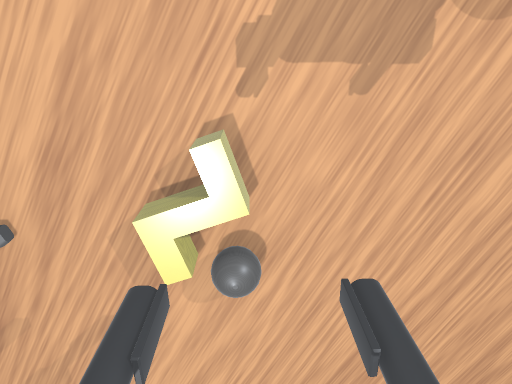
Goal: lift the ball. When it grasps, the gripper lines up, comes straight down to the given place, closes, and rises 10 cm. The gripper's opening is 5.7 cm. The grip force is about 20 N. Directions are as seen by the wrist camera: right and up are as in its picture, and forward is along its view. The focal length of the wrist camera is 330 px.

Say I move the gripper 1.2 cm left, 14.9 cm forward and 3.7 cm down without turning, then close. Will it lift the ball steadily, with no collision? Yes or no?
Yes

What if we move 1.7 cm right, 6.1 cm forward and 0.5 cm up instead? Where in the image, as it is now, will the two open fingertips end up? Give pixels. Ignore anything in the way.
[233, 248] and [343, 244]

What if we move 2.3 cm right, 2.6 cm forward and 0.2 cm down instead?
[241, 280] and [379, 275]

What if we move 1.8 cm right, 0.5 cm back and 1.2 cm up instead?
[220, 260] and [399, 255]

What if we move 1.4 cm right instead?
[211, 294] and [382, 289]

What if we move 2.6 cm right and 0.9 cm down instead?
[246, 320] and [417, 315]

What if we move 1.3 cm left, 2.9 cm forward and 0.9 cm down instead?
[155, 296] and [291, 291]

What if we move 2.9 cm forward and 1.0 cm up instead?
[186, 248] and [322, 244]

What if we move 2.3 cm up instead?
[168, 224] and [339, 219]
